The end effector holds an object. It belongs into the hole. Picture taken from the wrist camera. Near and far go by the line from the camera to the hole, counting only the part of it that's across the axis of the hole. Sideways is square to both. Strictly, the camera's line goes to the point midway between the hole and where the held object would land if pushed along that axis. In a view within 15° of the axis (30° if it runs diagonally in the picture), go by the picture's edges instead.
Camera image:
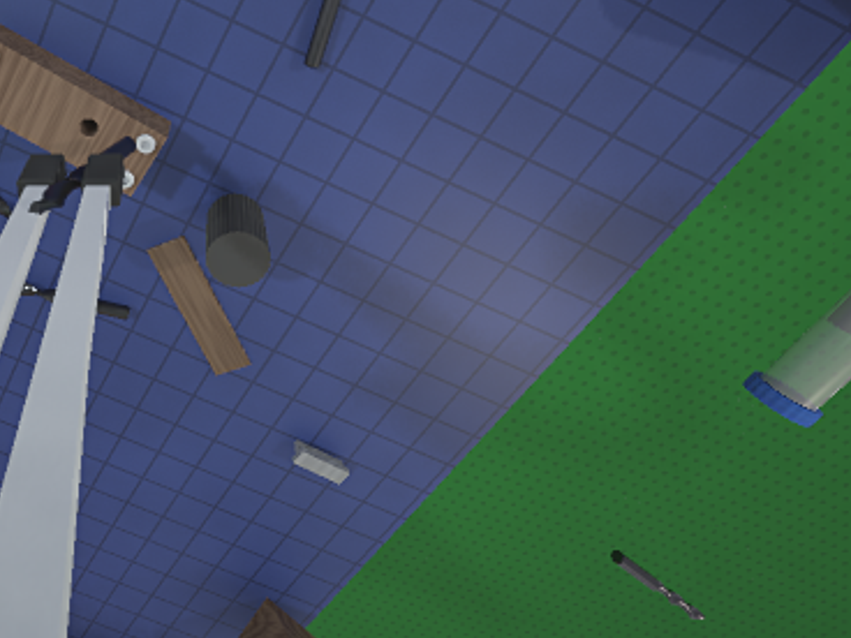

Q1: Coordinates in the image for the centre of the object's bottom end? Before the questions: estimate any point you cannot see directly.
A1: (128, 144)
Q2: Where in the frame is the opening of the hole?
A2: (88, 127)
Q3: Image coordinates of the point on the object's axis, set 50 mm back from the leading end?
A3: (56, 196)
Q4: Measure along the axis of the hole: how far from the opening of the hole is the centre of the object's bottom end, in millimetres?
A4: 14.7 mm
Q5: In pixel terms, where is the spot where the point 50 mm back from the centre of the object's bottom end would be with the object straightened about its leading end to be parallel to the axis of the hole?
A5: (96, 221)
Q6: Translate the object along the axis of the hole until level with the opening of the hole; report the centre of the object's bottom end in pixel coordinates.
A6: (134, 129)
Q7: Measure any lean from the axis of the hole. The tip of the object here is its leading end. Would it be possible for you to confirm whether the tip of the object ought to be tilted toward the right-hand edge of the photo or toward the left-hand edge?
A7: It ought to be tilted toward the left-hand edge.
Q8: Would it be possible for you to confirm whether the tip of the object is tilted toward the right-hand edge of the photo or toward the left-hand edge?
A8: It is tilted toward the right-hand edge.
